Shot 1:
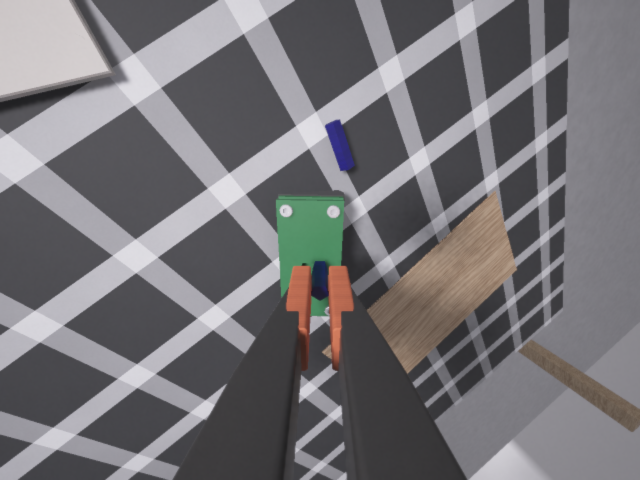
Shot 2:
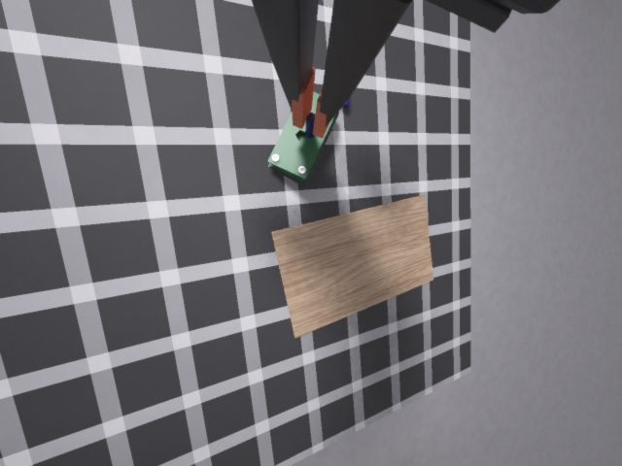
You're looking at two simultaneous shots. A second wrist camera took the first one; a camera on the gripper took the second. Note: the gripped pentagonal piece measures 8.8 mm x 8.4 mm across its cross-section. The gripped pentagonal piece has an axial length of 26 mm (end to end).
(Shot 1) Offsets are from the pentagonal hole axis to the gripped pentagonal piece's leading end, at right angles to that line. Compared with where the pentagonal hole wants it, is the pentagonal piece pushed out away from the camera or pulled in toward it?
Pulled in
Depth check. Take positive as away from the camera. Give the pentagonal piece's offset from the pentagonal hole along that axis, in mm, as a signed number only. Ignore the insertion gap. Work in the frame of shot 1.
-4.3
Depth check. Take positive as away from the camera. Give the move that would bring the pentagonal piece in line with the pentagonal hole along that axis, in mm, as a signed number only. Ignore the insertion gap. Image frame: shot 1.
+4.3
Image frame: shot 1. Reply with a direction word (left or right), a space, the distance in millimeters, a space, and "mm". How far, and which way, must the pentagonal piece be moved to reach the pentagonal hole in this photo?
left 6.8 mm
